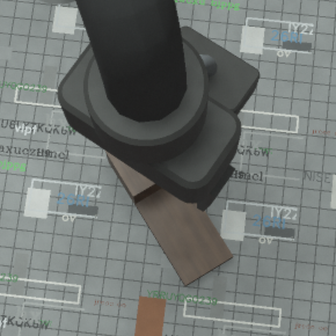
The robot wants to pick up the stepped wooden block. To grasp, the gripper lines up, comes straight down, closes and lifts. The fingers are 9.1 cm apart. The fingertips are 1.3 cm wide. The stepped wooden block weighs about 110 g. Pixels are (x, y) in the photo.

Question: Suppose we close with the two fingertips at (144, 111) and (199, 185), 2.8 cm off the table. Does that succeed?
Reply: Yes.
